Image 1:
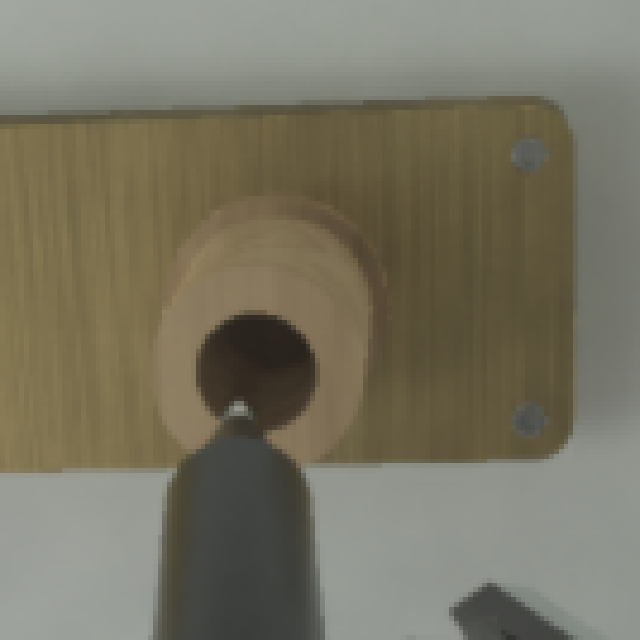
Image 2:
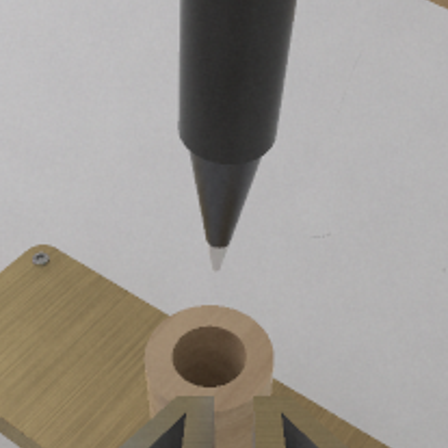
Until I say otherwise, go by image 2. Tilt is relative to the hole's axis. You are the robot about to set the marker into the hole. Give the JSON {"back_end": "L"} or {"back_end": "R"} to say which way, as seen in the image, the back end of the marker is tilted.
{"back_end": "R"}

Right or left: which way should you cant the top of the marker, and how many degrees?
Left, 3 degrees

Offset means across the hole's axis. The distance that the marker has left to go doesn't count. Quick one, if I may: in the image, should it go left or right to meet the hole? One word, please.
left

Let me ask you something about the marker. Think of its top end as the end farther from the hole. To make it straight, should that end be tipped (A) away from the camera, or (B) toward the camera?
A

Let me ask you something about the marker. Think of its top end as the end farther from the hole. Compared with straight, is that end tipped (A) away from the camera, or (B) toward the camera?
B

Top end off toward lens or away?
toward

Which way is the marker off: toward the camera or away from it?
Away from the camera, 1.5 mm.

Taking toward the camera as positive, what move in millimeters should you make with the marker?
1.5 mm
